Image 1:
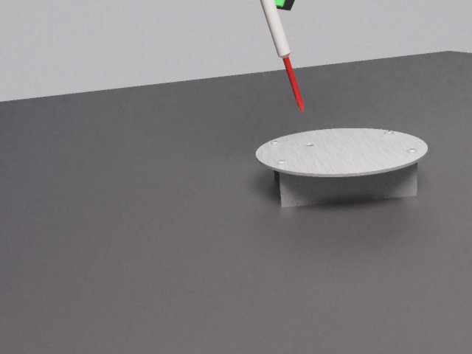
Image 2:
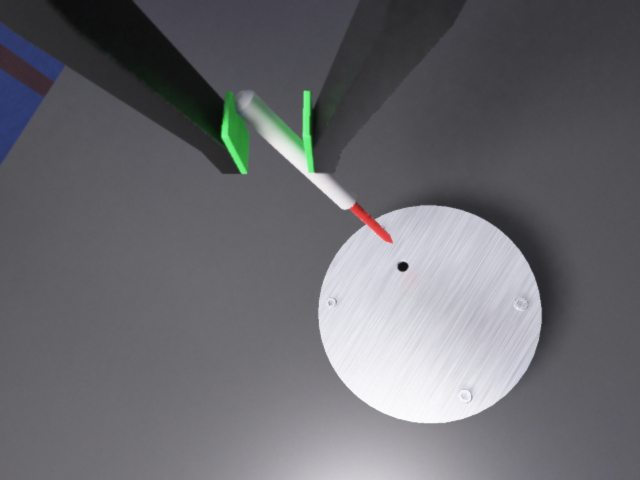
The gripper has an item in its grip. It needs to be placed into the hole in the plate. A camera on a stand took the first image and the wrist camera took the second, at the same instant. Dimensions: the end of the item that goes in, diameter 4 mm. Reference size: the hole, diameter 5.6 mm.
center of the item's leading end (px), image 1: (303, 112)
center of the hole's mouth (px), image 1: (309, 145)
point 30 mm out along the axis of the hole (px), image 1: (307, 98)
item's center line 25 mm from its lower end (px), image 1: (291, 75)
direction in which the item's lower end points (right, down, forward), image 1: [0.34, 0.89, 0.31]
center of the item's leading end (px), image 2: (392, 243)
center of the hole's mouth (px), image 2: (402, 266)
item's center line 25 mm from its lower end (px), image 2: (365, 217)
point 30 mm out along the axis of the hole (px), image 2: (387, 245)
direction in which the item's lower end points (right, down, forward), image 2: [0.58, 0.44, 0.69]
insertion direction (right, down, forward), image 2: [0.40, 0.35, 0.85]
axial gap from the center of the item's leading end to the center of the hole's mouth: 20.7 mm
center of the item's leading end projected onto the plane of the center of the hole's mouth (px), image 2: (402, 257)
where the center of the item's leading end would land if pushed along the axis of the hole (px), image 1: (304, 144)
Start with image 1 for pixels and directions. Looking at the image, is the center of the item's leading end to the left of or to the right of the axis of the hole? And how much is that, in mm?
3.0 mm left
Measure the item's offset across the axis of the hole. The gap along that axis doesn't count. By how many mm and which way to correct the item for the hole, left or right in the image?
3.0 mm right
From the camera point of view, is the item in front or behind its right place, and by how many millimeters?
Behind, 3.6 mm
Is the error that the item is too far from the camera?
Yes
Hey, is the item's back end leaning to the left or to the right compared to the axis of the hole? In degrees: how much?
14° left
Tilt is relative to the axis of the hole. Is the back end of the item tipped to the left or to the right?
left
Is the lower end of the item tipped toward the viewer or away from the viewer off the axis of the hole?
away
